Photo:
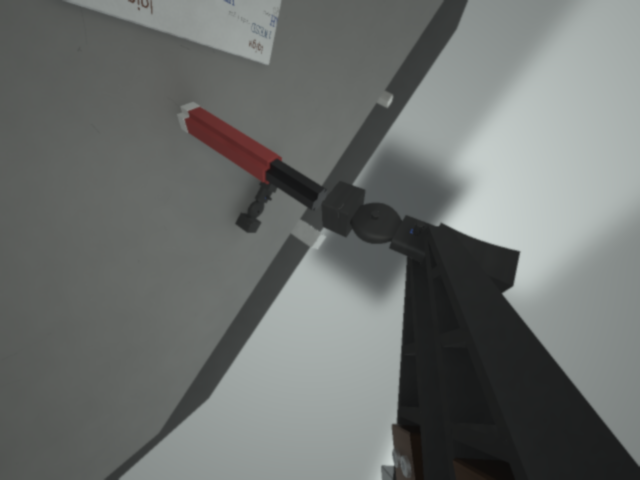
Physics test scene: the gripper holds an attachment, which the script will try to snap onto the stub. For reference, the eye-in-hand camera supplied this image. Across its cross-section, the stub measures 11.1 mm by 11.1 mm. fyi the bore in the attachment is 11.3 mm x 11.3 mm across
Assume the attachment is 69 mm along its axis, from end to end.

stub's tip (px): (319, 200)
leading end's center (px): (331, 204)
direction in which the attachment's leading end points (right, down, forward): [-0.84, -0.41, 0.36]
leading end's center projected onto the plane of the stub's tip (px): (321, 198)
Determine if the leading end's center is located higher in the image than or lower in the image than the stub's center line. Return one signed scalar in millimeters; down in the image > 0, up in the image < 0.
-1
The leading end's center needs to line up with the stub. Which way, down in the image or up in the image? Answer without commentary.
down
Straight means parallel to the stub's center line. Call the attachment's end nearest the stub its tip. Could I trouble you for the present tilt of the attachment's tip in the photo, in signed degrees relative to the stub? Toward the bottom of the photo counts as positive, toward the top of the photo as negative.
+10°
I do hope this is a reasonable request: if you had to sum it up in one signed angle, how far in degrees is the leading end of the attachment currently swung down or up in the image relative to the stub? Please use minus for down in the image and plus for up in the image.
-10°
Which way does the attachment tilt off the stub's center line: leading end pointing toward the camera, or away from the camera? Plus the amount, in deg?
away, 7°
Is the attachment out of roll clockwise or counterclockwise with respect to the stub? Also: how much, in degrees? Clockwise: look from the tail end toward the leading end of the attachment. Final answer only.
counterclockwise, 8°
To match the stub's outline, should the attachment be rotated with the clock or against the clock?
with
